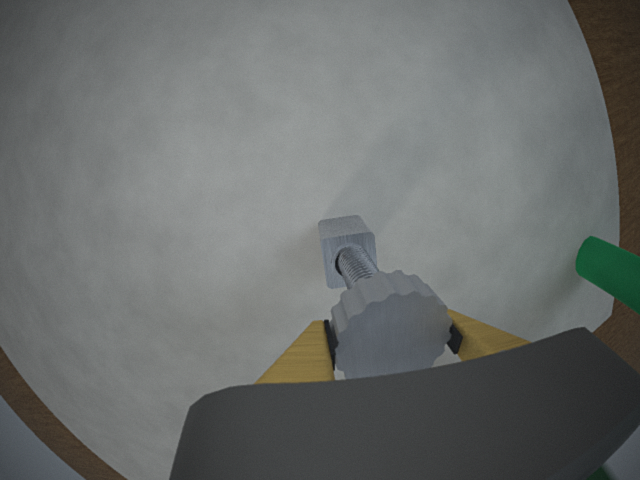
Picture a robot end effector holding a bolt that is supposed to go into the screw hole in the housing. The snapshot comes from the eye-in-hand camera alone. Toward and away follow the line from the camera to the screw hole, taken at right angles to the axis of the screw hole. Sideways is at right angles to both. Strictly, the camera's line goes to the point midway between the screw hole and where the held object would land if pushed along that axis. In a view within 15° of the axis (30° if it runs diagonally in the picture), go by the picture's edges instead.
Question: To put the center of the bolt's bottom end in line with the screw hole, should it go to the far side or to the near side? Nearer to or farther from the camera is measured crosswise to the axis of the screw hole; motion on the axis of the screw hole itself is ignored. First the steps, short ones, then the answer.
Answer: Tip at [353, 259], screw hole at [350, 263]
Gap along the axis ≈ 0.7 mm
Pushed straight in, it lands at [352, 258]
Its miss has a component of 3.3 px to the near side
Scale that way ≈ 1.45 px/mm
Offset = 3.3 / 1.45 = 2.3 mm
Answer: far side

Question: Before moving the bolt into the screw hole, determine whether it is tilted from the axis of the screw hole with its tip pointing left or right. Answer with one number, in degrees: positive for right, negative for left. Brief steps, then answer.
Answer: Tip at [353, 259]
50 mm back along its center line: [373, 300]
If it were straight, that would be at [368, 297]
The difference has a component of 4.0 px right
At about 2.12 px/mm, that's 4.0 / 2.12 = 1.9 mm
Its rear end leans asin(1.9 / 50) = 2° that way, so its tip points left
Answer: -2

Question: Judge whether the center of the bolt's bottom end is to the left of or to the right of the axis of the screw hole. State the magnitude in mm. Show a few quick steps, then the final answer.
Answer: Tip at [353, 259], screw hole at [350, 263]
Gap along the axis ≈ 0.7 mm
Pushed straight in, it lands at [352, 258]
Its miss has a component of 3.8 px right
Scale that way ≈ 1.58 px/mm
Offset = 3.8 / 1.58 = 2.4 mm
Answer: right, 2.4 mm

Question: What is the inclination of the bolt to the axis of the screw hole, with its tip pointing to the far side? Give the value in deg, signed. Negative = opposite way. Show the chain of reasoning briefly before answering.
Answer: If it were straight, the bolt would be seen about 23° from end-on
It's seen about 26° from end-on
Its rear end leans 26 - 23 = 3° to the far side, so its tip points to the near side
Answer: -3

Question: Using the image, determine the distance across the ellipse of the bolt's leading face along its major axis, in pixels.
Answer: 29 px

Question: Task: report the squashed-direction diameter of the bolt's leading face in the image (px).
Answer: 26 px

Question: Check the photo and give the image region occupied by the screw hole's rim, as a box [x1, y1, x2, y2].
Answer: [334, 248, 366, 277]

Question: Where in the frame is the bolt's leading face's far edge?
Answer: [357, 271]

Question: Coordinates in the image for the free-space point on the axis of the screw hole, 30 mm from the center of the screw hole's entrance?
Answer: [358, 284]

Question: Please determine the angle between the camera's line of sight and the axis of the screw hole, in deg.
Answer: 23°

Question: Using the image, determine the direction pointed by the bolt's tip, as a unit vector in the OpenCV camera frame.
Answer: [-0.09, -0.33, 0.94]
